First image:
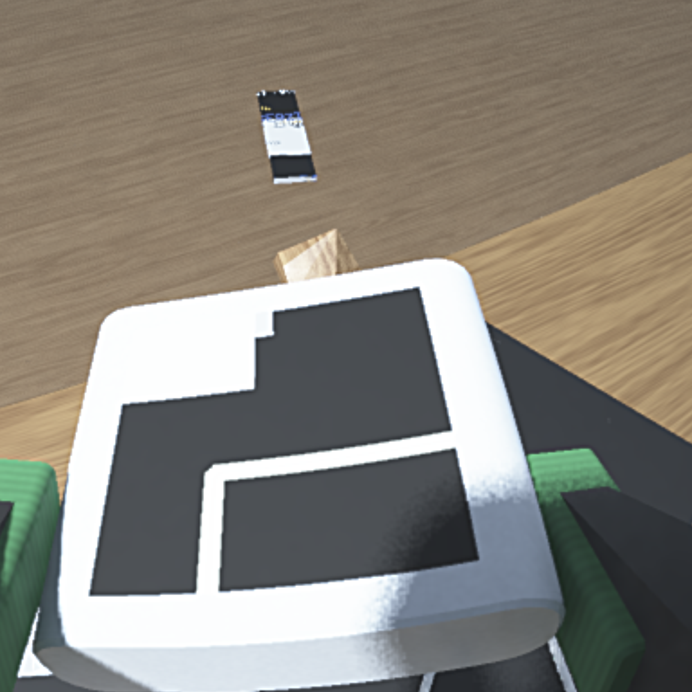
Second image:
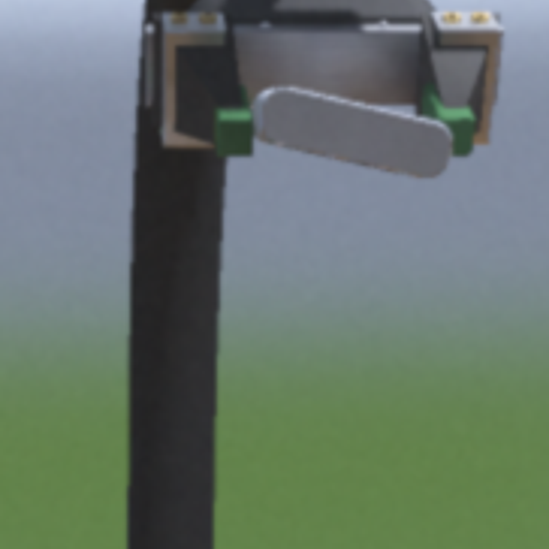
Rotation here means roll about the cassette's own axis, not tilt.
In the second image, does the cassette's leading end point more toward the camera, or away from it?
Toward
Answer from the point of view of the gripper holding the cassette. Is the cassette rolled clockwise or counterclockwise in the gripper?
Counterclockwise
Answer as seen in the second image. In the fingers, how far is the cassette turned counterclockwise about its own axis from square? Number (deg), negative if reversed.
-13
